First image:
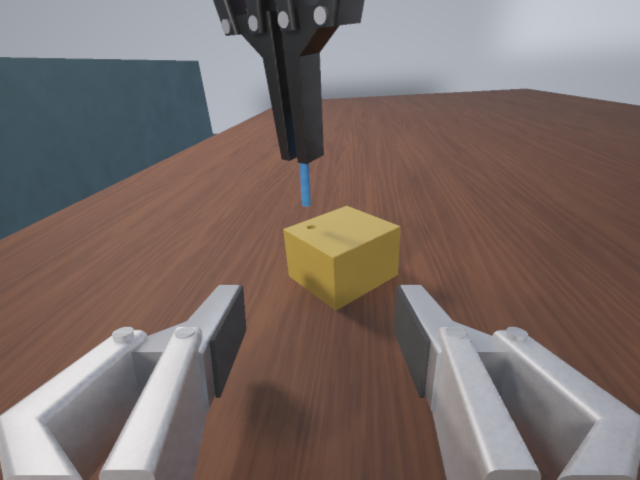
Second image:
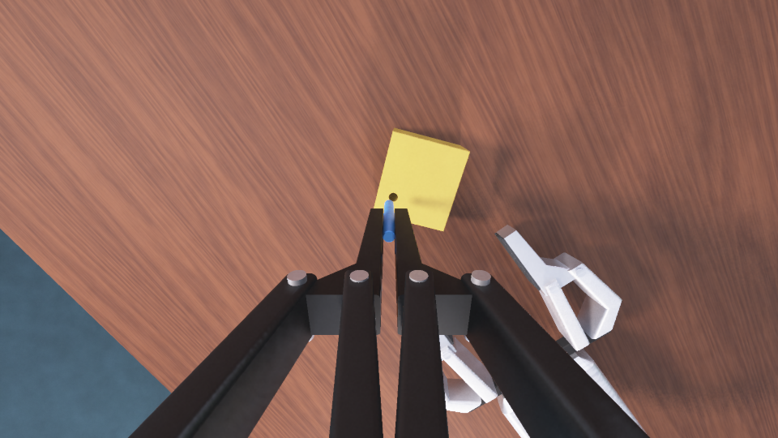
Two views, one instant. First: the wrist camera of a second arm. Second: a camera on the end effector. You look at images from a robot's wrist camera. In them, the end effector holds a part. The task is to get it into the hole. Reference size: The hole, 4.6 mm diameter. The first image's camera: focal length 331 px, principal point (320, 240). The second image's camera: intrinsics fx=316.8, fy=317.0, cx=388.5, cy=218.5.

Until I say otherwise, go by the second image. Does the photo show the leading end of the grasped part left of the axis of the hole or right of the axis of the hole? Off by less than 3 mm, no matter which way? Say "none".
none
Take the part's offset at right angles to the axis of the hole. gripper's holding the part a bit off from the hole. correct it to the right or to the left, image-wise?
to the right
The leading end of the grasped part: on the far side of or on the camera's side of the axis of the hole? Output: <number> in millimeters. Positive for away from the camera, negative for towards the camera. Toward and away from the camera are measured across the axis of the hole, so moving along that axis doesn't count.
0
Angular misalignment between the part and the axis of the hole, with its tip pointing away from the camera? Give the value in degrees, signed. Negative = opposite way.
0
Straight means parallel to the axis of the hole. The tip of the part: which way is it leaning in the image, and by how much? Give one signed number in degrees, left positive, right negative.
2°
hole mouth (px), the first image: (311, 227)
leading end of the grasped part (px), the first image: (306, 205)
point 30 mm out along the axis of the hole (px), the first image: (306, 166)
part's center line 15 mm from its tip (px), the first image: (305, 174)
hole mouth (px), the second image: (393, 197)
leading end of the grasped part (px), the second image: (389, 204)
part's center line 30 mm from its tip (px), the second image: (389, 226)
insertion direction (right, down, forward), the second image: [0.04, -0.33, 0.94]
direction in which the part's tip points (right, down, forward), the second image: [0.00, -0.33, 0.94]
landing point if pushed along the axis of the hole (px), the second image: (389, 197)
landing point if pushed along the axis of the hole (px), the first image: (308, 226)
